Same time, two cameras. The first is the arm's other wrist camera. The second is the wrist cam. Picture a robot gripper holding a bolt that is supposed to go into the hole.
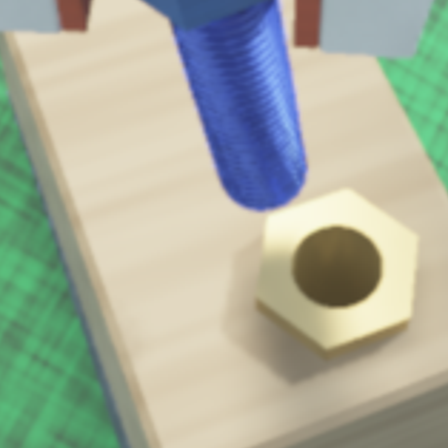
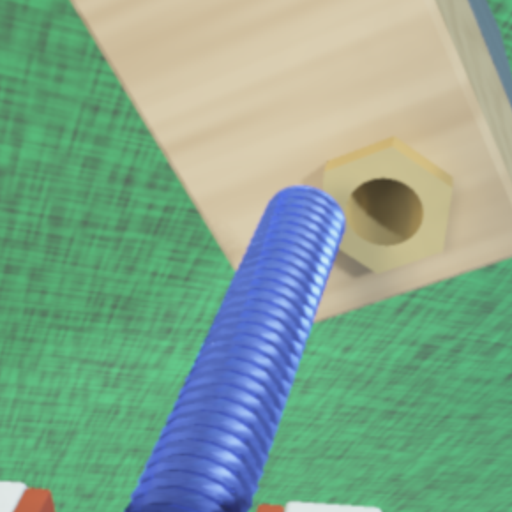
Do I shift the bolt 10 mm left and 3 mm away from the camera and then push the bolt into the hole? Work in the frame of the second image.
Not yet. That move goes the wrong way. Swing the bolt's rear end 3° right and 8° toward the camera, pivoting on its tip. Shift the bolt 10 mm right and 3 mm away from the camera. Then push it straight in.
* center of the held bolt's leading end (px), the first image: (263,171)
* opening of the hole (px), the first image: (337,266)
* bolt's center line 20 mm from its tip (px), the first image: (243,91)
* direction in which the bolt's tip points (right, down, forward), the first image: [0.07, 0.52, 0.85]
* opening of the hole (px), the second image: (384,212)
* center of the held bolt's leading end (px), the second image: (306,216)
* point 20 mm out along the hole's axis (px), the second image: (371,295)
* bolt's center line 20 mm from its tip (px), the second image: (261,329)
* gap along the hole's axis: 11 mm
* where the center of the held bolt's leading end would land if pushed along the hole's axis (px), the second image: (319,175)
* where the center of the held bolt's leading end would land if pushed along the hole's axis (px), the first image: (262,220)

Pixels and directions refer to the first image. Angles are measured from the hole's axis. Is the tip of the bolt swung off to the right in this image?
Yes.

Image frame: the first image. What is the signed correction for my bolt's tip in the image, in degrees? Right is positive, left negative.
-5°
